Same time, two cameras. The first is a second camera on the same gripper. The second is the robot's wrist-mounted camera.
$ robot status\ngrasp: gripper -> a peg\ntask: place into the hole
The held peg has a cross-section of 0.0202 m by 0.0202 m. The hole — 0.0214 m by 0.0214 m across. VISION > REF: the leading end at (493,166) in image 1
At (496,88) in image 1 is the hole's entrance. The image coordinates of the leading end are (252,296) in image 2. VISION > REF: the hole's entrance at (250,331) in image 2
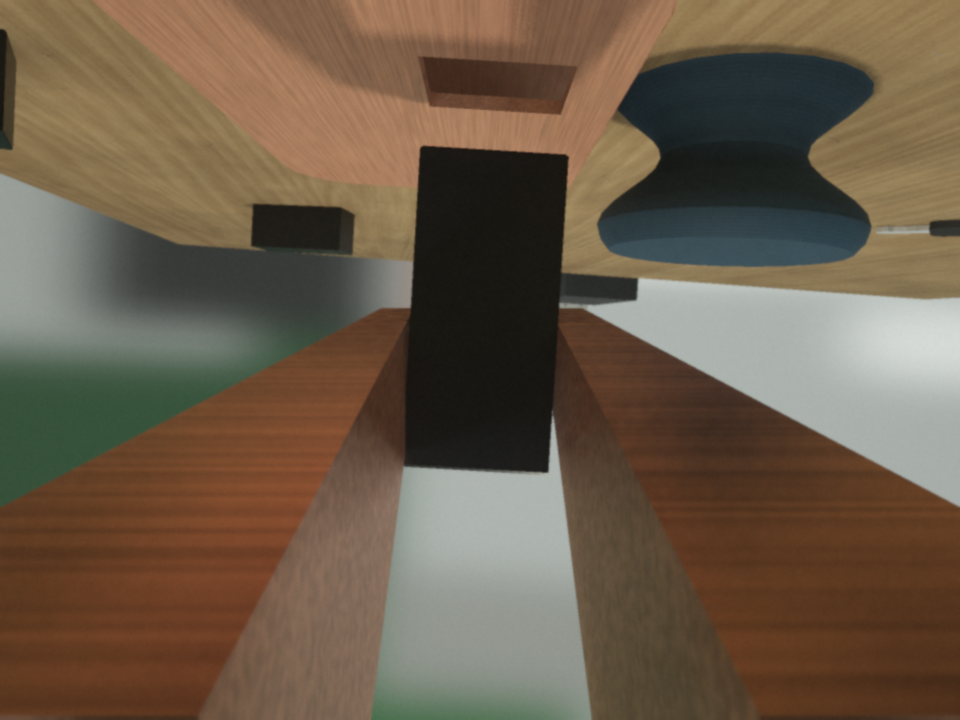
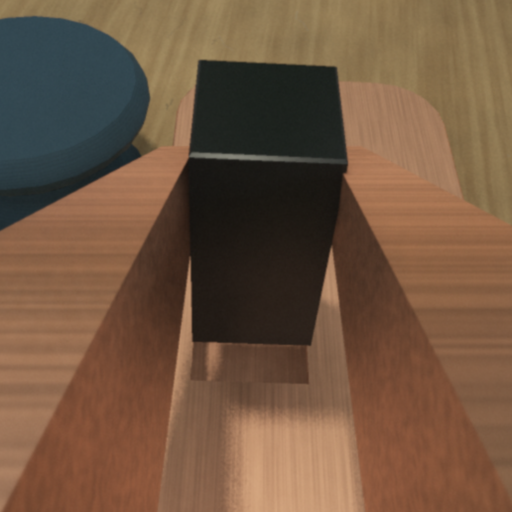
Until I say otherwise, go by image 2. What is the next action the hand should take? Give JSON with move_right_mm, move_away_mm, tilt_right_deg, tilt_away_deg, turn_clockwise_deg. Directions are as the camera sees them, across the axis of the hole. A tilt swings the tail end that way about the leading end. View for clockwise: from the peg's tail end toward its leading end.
{"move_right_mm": 0.3, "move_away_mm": 0.0, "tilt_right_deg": 0, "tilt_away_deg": 0, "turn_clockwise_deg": 0}

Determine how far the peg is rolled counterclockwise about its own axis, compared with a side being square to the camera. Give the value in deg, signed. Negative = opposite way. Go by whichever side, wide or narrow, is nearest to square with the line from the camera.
4
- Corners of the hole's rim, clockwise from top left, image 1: (417,56), (578,66), (560,114), (429,106)
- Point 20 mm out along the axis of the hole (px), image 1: (487,223)
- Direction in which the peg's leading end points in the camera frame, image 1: [0.06, -1.00, -0.03]
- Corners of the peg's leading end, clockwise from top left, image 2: (201,251), (303,255), (308,344), (194,341)
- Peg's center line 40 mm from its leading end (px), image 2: (266,127)
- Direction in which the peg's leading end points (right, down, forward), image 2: [-0.06, 0.68, 0.73]
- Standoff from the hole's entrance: 11.5 mm
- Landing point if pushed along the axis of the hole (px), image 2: (249,331)
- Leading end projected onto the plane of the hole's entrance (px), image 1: (498,88)

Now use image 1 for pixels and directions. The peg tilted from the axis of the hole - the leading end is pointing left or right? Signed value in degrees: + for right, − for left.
0
